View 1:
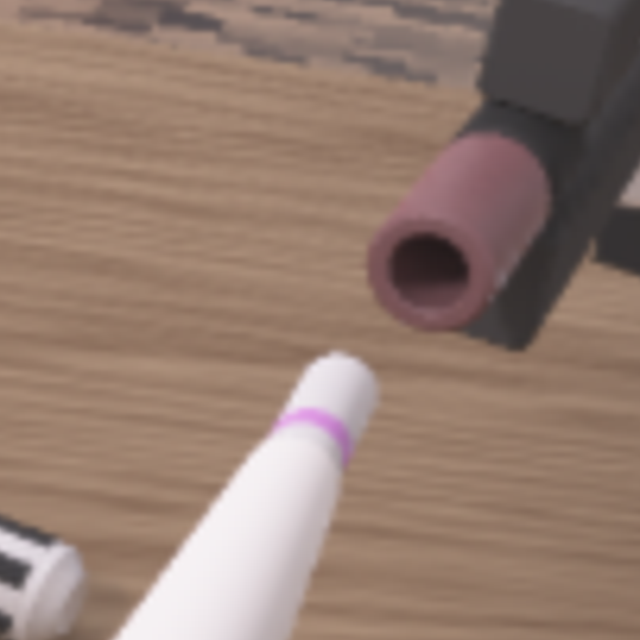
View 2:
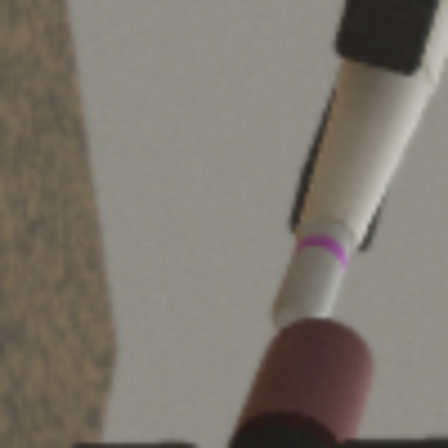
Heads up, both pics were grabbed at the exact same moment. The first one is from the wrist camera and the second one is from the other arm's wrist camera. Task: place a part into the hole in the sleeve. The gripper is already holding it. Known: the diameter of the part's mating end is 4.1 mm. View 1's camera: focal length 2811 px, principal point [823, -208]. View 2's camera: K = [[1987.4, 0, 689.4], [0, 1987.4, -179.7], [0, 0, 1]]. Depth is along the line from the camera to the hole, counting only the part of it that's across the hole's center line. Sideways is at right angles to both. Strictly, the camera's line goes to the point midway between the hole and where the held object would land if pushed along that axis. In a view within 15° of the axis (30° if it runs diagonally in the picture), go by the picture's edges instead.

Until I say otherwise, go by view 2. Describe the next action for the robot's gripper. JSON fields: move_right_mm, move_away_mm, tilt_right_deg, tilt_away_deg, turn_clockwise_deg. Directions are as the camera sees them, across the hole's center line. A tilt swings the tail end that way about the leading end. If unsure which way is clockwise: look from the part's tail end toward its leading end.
{"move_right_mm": 2.5, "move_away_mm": -2.4, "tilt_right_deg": 0, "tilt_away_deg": 5, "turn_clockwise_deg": 0}
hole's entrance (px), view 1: [428, 273]
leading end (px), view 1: [344, 381]
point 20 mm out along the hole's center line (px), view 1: [311, 431]
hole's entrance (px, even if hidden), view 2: [319, 365]
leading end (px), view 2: [295, 325]
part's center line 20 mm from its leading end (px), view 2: [345, 191]
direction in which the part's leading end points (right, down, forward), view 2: [-0.02, 0.31, -0.95]
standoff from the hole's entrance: 8.6 mm
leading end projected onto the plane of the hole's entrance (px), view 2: [272, 384]
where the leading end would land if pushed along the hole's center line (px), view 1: [393, 317]
